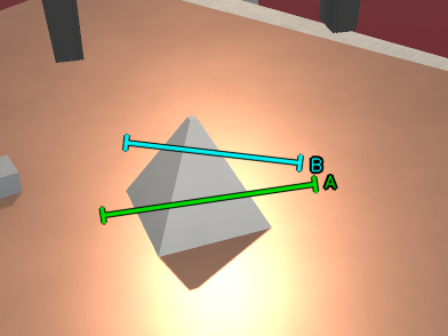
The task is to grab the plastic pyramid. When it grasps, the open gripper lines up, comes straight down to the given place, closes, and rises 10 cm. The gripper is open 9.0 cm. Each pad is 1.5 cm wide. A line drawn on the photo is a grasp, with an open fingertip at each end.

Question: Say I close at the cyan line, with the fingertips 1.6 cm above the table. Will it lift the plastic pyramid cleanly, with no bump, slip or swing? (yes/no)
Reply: no
